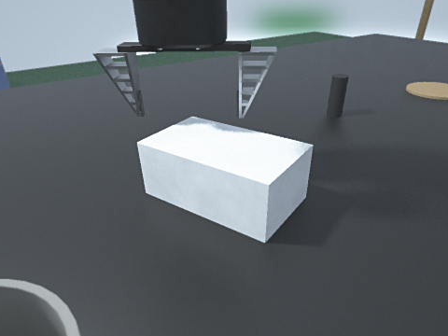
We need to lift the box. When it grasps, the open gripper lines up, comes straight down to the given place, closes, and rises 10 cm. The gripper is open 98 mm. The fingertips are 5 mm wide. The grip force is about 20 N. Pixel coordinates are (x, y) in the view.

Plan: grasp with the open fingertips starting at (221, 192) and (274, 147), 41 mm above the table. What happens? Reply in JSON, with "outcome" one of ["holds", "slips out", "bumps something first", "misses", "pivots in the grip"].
{"outcome": "holds"}
